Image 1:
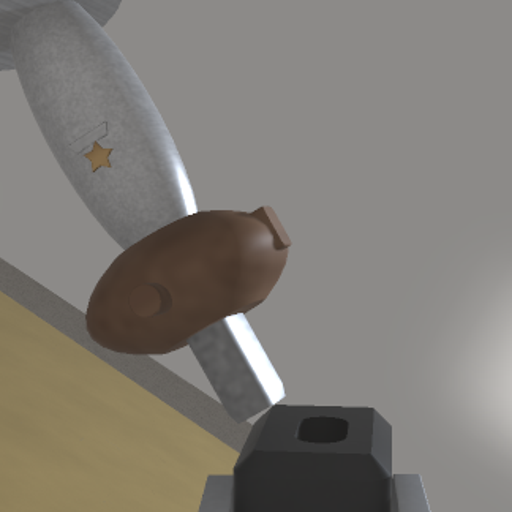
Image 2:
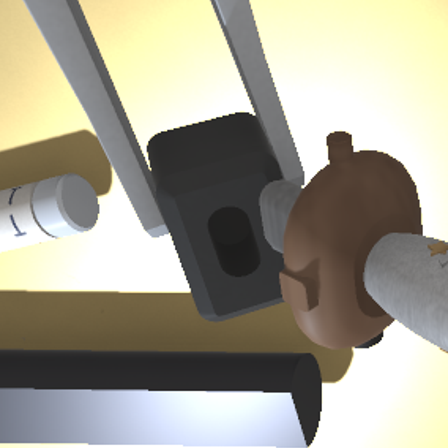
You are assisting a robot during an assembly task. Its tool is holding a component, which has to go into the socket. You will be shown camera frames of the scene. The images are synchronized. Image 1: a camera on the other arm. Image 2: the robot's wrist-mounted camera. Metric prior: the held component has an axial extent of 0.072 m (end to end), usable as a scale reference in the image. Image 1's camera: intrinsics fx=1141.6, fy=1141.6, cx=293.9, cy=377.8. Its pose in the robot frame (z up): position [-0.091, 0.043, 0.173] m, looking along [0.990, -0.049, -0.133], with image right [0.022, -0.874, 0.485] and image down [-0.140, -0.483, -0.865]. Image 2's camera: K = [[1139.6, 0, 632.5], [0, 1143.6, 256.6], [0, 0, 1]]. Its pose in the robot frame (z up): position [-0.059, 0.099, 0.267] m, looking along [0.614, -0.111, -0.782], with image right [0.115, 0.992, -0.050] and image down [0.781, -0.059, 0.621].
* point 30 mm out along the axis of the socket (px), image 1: (326, 124)
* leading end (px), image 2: (274, 212)

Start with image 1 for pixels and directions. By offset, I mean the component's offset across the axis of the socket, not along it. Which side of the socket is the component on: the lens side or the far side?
the lens side

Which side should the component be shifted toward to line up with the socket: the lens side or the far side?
the far side

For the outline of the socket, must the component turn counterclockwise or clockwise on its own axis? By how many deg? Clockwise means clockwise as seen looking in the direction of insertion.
counterclockwise, 6°

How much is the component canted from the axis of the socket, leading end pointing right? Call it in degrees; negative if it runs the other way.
30

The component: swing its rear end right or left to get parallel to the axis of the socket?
right
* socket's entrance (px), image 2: (234, 242)
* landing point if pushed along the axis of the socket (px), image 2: (270, 202)
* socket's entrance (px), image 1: (322, 429)

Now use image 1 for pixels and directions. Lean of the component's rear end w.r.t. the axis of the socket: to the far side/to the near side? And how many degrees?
far side, 12°

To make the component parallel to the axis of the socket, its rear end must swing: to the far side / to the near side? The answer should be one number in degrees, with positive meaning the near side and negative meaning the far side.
12
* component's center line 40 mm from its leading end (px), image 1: (59, 49)
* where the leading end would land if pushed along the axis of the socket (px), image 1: (262, 438)
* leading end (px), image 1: (262, 409)

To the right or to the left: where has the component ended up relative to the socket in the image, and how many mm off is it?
To the left, 6.0 mm

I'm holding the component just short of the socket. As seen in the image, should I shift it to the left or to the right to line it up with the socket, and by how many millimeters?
To the right, 6.0 mm
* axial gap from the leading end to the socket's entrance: 2.9 mm
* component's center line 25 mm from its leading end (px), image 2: (424, 283)
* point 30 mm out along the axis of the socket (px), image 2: (274, 368)
